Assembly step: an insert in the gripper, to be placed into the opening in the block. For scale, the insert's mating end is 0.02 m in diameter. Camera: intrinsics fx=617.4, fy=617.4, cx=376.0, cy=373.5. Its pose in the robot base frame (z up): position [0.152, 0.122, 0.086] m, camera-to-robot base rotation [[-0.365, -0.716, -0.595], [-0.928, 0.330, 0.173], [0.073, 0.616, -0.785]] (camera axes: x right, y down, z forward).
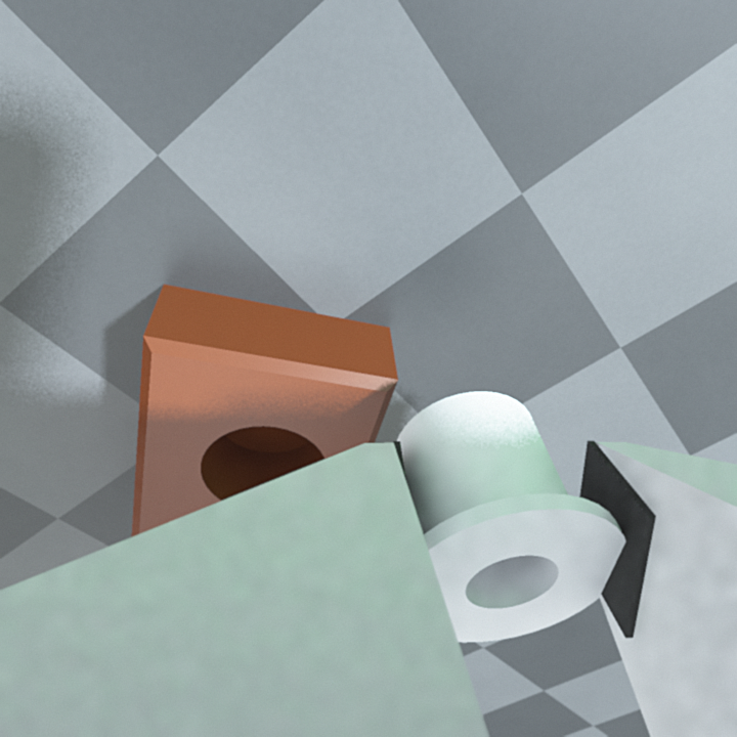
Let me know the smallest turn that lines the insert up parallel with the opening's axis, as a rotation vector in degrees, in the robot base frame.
[-3, 4, 0]

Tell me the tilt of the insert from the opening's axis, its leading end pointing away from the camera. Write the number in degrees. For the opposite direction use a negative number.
-2

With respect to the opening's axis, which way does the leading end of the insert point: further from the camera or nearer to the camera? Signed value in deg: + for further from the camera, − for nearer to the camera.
-2

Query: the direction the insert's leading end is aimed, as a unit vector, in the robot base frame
[0.06, 0.05, -1.00]

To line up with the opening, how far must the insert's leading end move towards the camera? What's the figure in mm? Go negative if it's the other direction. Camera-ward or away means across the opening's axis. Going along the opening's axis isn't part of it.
-12.1

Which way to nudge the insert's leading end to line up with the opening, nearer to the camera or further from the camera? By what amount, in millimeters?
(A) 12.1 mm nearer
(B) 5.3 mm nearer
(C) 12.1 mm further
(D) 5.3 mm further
C

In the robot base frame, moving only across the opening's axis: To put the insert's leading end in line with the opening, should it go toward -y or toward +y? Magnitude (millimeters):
32.6 mm +y

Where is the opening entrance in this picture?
[264, 472]

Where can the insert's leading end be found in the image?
[464, 444]

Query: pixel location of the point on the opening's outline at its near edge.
[255, 426]

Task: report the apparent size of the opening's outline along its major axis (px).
127

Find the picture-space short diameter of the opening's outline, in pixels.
86

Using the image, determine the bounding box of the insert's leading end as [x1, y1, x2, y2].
[394, 392, 533, 490]

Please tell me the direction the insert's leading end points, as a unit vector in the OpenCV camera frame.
[-0.14, -0.64, 0.75]

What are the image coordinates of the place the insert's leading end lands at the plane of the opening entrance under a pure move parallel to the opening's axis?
[453, 403]
